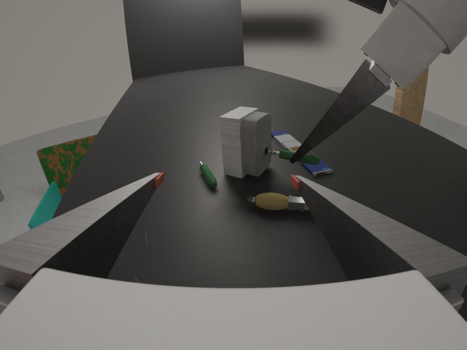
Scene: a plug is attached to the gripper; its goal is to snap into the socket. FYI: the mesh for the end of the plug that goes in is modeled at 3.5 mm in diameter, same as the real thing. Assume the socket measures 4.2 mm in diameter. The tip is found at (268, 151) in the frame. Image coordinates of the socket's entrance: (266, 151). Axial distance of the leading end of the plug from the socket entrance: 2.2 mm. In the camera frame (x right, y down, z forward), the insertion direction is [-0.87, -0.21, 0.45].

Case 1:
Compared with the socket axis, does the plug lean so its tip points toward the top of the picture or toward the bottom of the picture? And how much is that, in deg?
0°

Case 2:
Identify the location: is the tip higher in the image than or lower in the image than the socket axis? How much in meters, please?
0.0000 m

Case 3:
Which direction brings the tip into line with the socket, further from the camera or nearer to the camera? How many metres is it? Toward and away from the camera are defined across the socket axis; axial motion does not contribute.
Can't tell exactly from this view: somewhere between 0.0100 m nearer and 0.0020 m further. A closer look or another angle would help.
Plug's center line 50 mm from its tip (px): (314, 160)
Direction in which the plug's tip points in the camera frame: [-0.87, -0.21, 0.45]
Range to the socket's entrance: 26.8 cm
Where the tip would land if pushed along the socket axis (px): (266, 151)
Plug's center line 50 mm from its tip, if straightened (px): (314, 160)
